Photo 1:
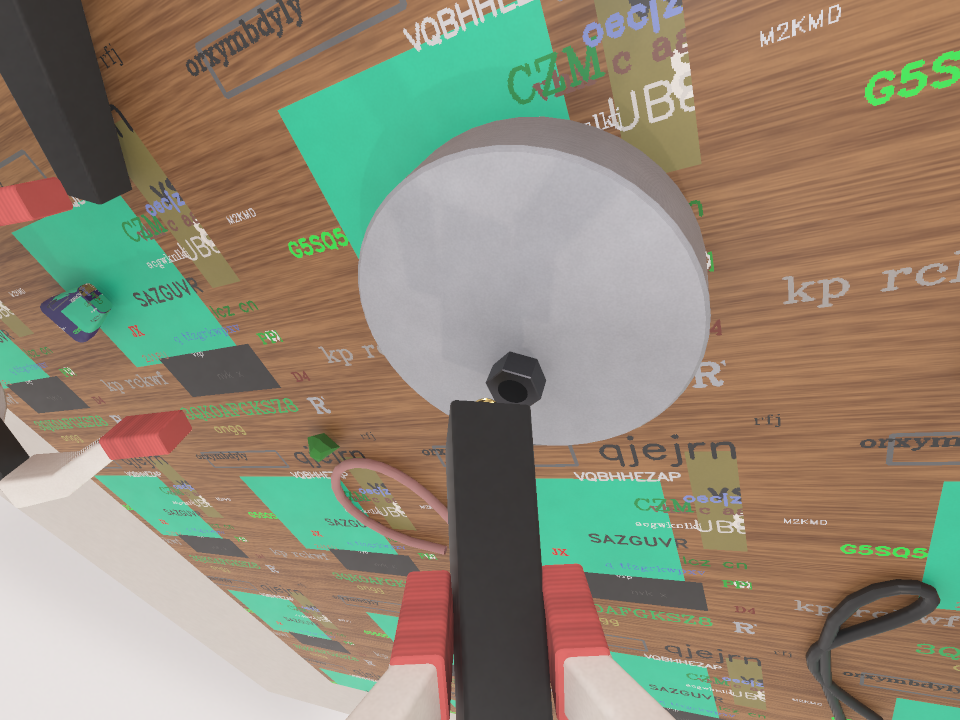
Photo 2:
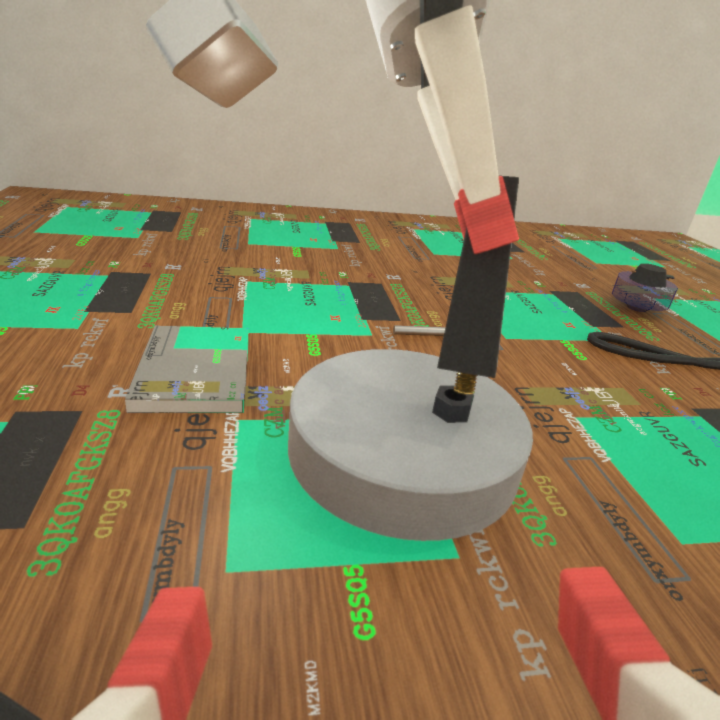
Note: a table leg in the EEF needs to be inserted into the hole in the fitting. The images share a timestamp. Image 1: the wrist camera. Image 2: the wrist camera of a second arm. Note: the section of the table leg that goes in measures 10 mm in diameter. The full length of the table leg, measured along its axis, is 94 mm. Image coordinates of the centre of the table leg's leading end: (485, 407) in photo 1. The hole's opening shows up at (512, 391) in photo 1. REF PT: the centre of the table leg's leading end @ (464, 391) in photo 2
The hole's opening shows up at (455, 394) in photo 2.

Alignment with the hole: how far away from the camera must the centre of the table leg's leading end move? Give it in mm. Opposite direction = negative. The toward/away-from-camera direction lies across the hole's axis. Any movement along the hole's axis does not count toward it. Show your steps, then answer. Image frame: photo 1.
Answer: Photo 1: tip at (485, 407), hole at (512, 391)
Photo 2: tip at (464, 391), hole at (455, 394)
Let g be the gap along the axis, d the offset away from photo 1's camera, and s the offset to the right in photo 1
s ≈ -6.9 mm
In photo 1 it looks 8.5 mm out along the axis: 0.72 g + 0.7 d + 0.02 s = 8.5
In photo 2 it looks 3.6 mm across the axis (right is positive): 0.99 d + 0.16 s = 3.6
Solving: g = 7.4 mm, d = 4.8 mm
Answer: -4.8
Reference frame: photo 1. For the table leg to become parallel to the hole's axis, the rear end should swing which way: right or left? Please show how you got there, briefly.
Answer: Tip at (485, 407)
50 mm back along its center line: (492, 537)
If it were straight, that would be at (434, 535)
The difference has a component of 55.3 px right
At about 3.72 px/mm, that's 55.3 / 3.72 = 14.9 mm
Its rear end leans asin(14.9 / 50) = 17° that way, so its tip points left
Answer: left
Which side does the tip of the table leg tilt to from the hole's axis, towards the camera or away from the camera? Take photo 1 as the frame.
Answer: away
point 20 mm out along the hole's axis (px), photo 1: (497, 433)
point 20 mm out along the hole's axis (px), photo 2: (463, 358)
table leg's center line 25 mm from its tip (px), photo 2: (472, 338)
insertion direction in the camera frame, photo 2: [-0.11, 0.87, 0.49]
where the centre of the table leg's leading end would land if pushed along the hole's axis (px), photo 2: (460, 404)
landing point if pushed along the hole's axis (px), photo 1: (491, 393)
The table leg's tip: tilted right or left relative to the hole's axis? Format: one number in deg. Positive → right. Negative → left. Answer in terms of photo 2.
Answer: 4
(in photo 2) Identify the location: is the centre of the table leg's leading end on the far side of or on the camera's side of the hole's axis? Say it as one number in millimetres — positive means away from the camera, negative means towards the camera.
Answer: -7.5
